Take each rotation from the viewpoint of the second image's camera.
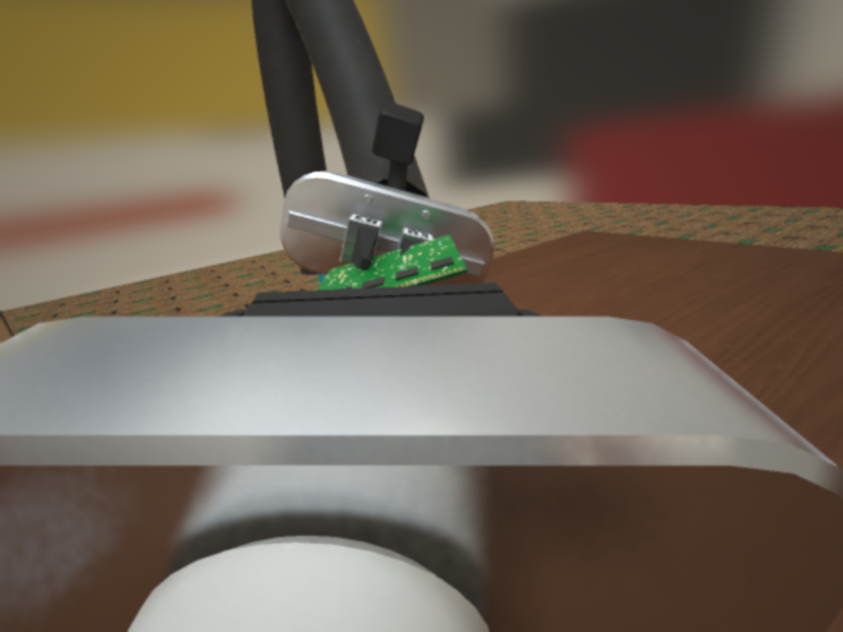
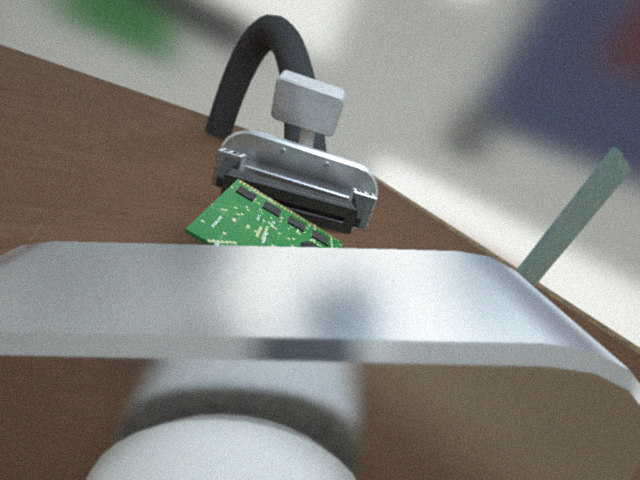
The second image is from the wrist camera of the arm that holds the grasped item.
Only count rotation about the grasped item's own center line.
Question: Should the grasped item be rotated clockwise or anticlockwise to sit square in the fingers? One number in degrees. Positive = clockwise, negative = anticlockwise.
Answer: -31
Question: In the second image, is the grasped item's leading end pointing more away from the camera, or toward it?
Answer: Away
